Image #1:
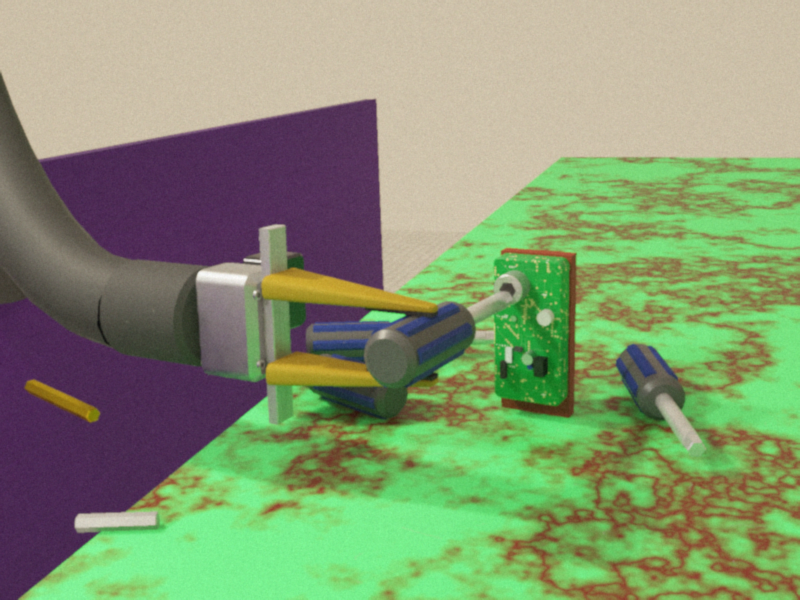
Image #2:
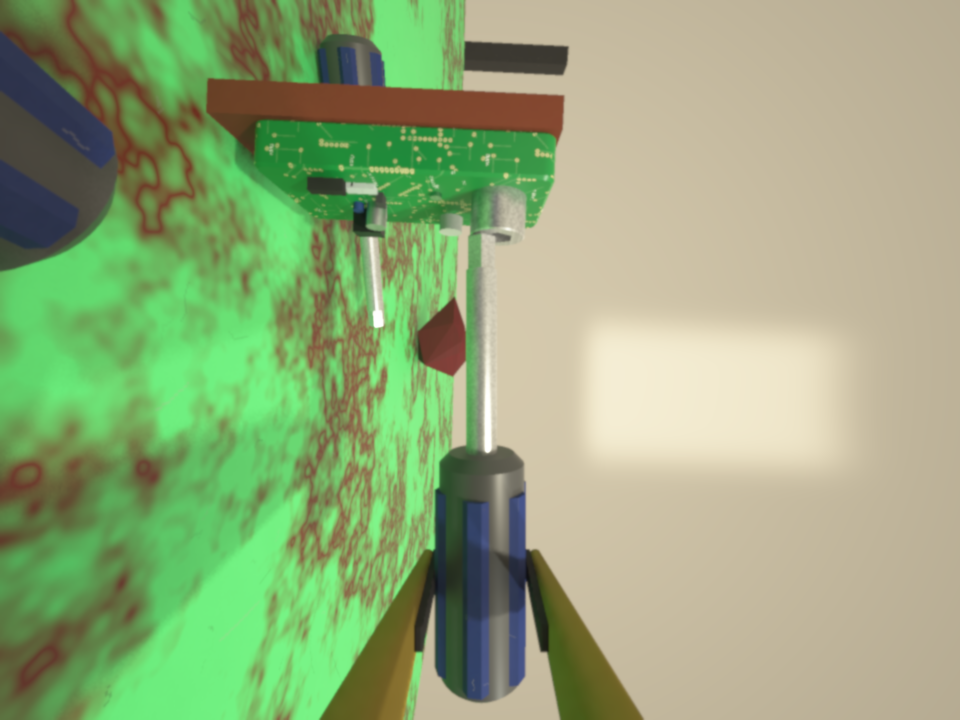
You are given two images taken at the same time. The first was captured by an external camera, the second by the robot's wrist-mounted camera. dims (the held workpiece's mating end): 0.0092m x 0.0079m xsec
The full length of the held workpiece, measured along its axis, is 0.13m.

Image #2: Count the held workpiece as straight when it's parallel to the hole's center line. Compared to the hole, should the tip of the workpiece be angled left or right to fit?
Right.

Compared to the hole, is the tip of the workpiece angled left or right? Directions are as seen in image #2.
Left.

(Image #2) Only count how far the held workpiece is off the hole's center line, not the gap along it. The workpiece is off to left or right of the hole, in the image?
Left

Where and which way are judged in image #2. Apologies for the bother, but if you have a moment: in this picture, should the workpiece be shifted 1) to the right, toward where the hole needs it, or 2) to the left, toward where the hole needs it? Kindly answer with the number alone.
1

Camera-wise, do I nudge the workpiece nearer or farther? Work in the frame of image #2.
farther
